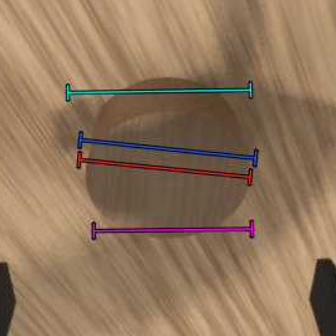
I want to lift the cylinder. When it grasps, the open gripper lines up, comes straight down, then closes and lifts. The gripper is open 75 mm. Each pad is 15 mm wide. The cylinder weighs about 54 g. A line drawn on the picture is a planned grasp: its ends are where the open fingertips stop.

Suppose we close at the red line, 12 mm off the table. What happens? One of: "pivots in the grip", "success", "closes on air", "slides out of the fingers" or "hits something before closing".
success
